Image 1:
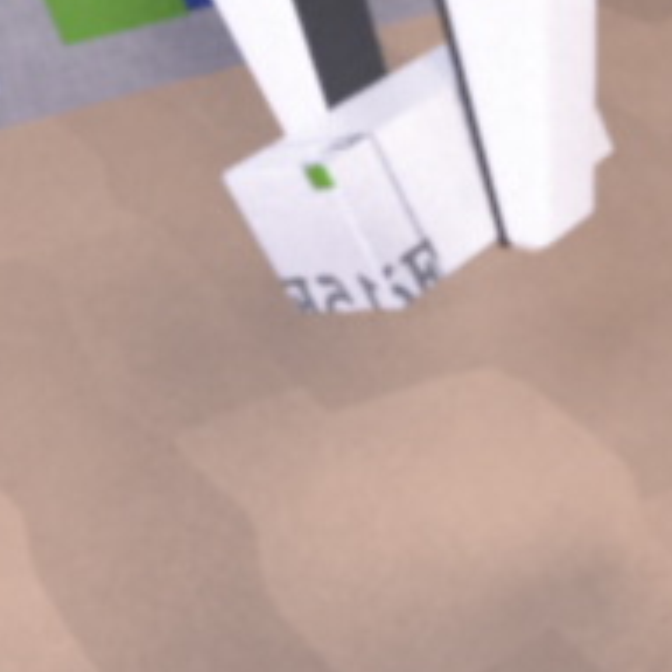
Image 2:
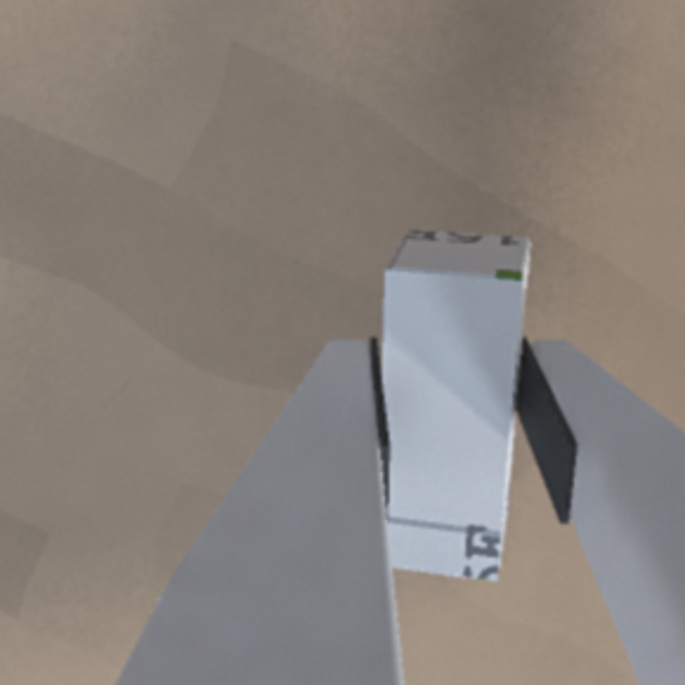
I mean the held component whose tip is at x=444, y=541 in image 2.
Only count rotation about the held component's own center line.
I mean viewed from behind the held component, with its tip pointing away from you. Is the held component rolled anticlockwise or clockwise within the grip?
clockwise
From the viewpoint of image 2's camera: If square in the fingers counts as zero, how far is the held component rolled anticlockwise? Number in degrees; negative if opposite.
-13.5
